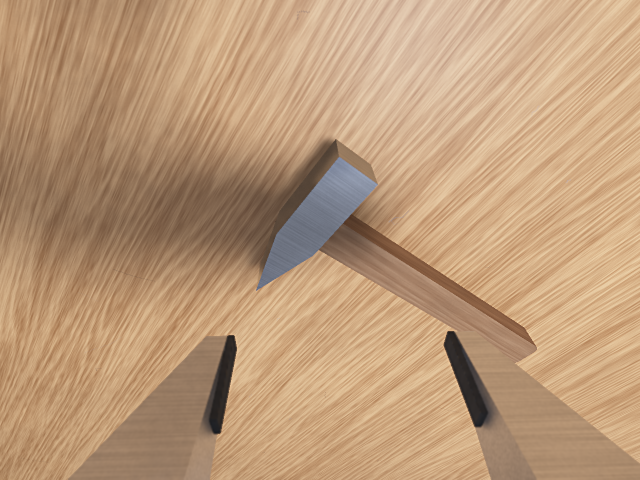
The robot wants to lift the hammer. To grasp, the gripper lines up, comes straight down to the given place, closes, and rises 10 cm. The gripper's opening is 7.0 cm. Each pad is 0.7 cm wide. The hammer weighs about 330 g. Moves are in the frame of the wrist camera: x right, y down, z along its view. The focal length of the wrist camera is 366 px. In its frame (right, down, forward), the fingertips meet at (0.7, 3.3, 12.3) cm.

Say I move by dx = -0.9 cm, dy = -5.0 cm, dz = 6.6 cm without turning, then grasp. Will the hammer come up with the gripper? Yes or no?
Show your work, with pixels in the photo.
Open fingertips: (248, 207) and (384, 206)
Their height above the table: 1.1 cm
Way in: clear.
The fingers overlap it by 1.2 cm from their tips.
Width at the pads: 3.4 cm
Once gripped, the pads press on it about 20° from head-on.
Weight: about 330 g
Center of mass: (328, 224), 1.3 cm horizontally from the middle of where it's gripped
The pads can hold that.
Answer: Yes

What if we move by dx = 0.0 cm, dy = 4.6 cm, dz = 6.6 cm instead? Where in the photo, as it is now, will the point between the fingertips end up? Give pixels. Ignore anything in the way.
(333, 394)

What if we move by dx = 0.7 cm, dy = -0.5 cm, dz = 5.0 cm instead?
(350, 300)

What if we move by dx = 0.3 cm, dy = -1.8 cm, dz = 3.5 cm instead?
(343, 274)

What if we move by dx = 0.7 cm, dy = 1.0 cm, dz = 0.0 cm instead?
(362, 368)

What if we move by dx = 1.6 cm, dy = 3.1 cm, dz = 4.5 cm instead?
(370, 380)

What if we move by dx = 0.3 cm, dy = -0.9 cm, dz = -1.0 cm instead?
(351, 317)
